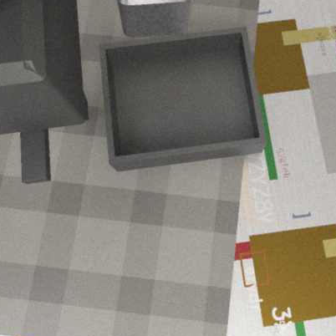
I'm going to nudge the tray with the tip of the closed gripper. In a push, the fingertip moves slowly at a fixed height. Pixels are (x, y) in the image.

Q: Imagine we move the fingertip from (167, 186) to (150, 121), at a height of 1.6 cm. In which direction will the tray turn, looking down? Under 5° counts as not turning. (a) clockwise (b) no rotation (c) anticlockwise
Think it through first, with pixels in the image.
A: In the image, it goes mostly up.
The center of mass is at (182, 101). Projected to the push's height, it's at (181, 97).
The push's line passes left of the center of mass.
Pushing up, left of the center of mass, turns it clockwise.
Answer: a
